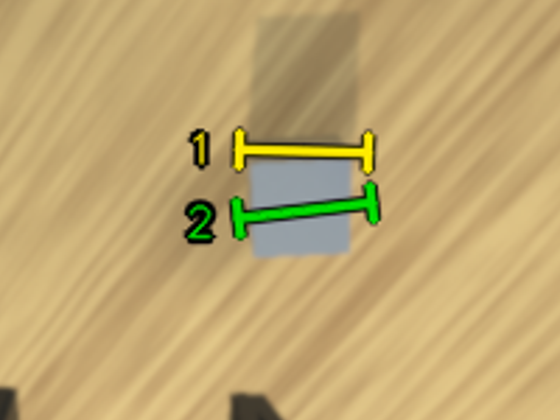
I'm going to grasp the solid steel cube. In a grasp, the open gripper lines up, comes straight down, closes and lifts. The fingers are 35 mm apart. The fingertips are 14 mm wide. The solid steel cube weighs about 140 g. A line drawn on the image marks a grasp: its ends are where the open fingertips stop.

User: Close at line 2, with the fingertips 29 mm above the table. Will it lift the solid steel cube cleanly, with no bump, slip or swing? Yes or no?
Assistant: No
